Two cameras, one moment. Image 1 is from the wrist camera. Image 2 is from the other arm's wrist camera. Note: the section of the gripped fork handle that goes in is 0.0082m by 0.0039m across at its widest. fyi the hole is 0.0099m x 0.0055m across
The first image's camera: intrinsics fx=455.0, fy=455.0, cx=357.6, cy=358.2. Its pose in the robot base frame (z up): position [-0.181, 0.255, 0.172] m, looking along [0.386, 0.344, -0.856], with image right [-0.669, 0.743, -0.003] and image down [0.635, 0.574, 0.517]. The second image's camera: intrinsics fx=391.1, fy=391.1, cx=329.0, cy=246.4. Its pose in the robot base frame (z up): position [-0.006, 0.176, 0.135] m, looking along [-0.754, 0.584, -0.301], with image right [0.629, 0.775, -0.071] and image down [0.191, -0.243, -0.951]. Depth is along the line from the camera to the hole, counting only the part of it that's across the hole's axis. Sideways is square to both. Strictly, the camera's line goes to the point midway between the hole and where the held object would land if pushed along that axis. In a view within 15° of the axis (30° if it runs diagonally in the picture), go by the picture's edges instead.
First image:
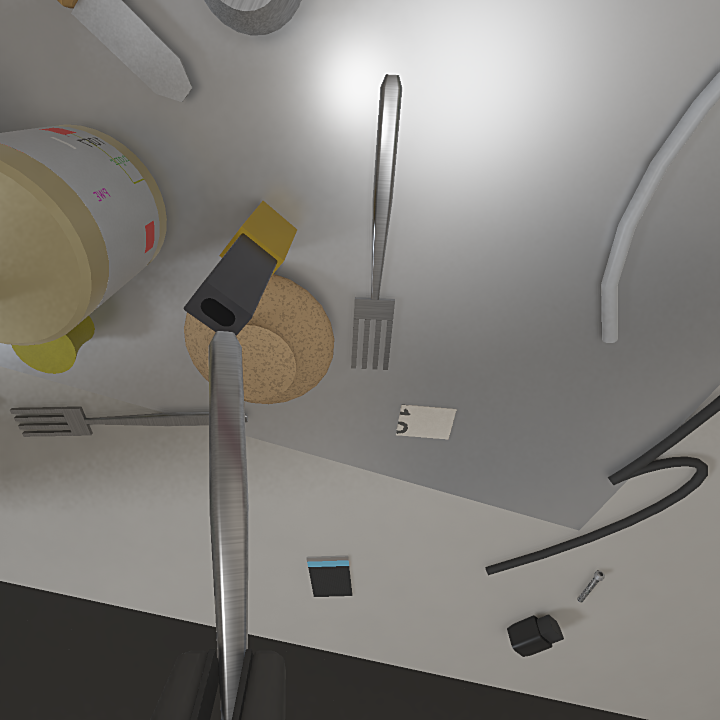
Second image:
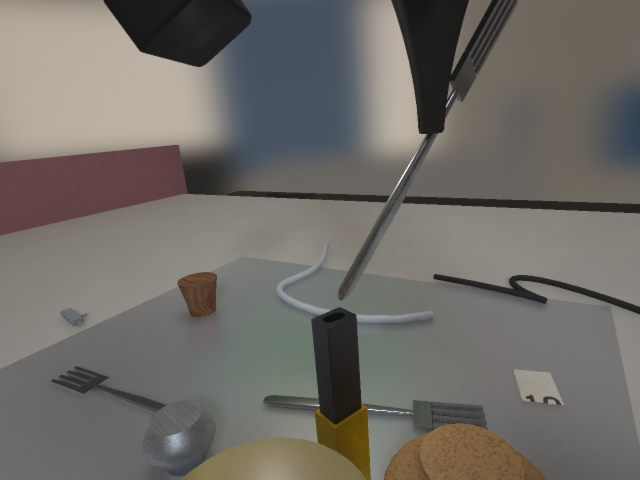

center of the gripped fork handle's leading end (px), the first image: (225, 333)
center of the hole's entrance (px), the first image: (218, 312)
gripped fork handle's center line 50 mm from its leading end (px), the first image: (230, 537)
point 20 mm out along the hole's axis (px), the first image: (194, 350)
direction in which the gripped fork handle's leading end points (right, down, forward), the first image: [-0.16, -0.87, 0.47]
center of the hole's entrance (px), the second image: (333, 317)
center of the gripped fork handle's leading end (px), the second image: (341, 298)
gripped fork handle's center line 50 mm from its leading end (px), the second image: (403, 186)
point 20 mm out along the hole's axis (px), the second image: (330, 270)
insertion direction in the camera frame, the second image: [0.07, 0.95, 0.30]
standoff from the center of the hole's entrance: 6.7 mm
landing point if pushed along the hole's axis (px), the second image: (342, 313)
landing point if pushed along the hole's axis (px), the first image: (231, 322)
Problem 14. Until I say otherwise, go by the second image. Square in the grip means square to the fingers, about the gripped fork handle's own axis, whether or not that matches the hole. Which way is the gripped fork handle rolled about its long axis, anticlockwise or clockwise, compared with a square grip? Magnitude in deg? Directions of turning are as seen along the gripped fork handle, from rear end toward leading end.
clockwise, 25 degrees
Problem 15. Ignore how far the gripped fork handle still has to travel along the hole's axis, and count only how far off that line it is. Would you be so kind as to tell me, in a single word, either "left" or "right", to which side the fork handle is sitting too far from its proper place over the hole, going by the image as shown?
right
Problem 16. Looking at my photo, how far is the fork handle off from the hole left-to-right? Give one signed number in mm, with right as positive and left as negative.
+3.3 mm
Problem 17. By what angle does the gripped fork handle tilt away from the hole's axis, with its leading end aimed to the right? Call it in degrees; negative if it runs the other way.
-32
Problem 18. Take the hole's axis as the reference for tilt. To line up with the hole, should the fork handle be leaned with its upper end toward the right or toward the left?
Its upper end should be leaned toward the left.
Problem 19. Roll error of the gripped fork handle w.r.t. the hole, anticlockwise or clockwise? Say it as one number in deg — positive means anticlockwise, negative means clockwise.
19
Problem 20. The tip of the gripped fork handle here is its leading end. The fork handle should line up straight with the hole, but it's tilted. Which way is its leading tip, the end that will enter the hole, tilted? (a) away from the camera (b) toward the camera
b
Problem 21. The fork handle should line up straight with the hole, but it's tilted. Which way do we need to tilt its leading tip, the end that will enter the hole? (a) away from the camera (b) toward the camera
a
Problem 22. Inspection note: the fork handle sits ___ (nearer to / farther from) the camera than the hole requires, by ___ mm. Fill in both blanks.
Farther from, 2.6 mm
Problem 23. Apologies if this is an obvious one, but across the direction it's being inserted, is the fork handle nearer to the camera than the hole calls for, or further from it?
further
